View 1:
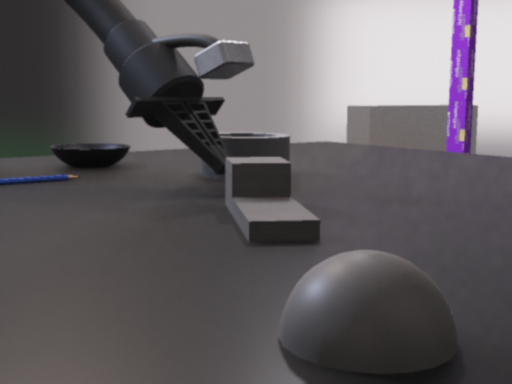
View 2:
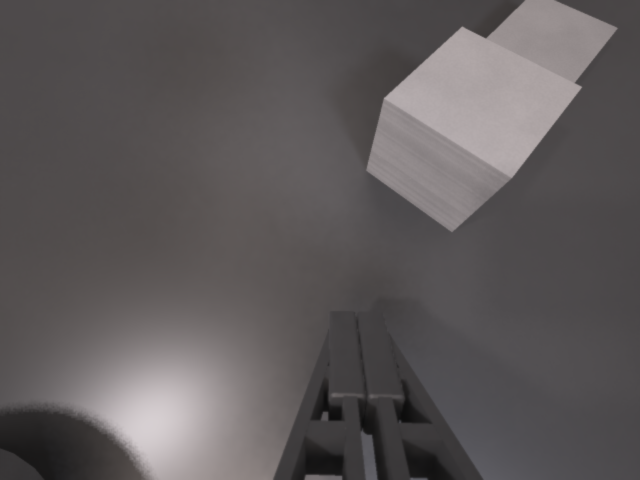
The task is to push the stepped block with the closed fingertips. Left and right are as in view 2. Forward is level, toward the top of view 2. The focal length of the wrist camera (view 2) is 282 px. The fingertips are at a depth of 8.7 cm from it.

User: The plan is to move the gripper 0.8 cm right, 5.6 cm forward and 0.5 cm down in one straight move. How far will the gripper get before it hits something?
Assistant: All the way

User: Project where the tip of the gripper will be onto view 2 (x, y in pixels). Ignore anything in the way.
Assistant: (368, 182)

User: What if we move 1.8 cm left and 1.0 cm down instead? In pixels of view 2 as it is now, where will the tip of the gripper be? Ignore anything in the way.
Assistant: (299, 330)

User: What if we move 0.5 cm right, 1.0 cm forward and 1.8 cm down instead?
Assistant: (360, 305)

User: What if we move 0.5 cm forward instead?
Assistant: (353, 312)
